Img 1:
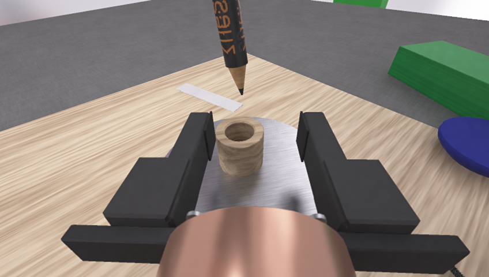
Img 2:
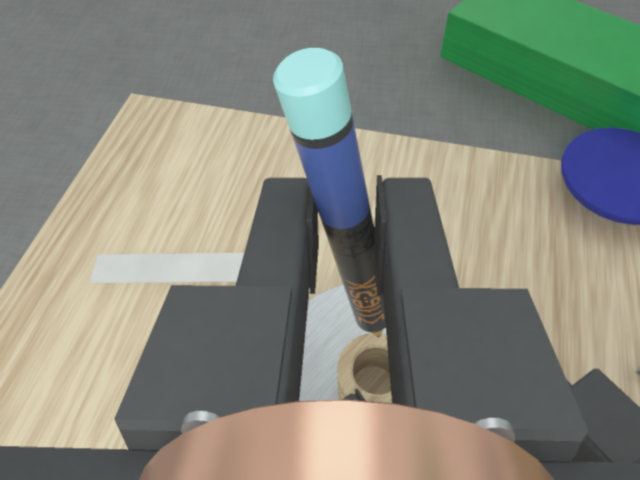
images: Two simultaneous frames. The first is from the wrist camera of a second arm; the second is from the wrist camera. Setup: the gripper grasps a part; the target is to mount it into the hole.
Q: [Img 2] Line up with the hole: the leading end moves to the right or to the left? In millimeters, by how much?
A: 1.5 mm right
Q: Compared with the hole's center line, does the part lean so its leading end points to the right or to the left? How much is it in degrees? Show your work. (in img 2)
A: Leading end at (378, 336)
50 mm back along its center line: (362, 275)
If it were straight, that would be at (387, 276)
The difference has a component of 25.1 px to the left
At about 3.17 px/mm, that's 25.1 / 3.17 = 7.9 mm
Its top leans asin(7.9 / 50) = 9° that way, so its leading end points to the right
Answer: 9° right
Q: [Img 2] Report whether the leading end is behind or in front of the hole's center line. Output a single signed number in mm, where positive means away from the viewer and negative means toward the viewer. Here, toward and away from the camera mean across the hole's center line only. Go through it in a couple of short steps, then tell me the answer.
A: Img 2: leading end at (378, 336), hole at (376, 369)
Img 1: leading end at (242, 94), hole at (239, 130)
Let g be the gap along the axis, d the offset away from img 2's camera, and s the offset to the right in img 2
s ≈ -1.5 mm
In img 2 it looks 13.1 mm out along the axis: 0.32 g + 0.95 d + 0.01 s = 13.1
In img 1 it looks 22.6 mm out along the axis: 0.77 g + 0.41 d - 0.49 s = 22.6
Solving: g = 25.6 mm, d = 5.2 mm
Answer: 5.2
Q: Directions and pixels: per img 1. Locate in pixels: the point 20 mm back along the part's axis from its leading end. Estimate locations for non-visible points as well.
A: (236, 63)
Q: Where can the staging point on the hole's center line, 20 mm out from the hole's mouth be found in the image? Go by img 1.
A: (237, 106)
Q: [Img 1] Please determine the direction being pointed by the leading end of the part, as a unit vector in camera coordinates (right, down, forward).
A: [0.15, 0.80, 0.58]
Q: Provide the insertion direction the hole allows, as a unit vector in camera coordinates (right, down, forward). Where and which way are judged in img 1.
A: [0.03, 0.74, 0.67]
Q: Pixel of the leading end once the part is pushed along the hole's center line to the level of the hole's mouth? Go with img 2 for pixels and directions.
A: (375, 357)
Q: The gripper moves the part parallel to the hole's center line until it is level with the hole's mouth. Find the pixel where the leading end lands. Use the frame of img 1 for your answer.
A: (243, 126)
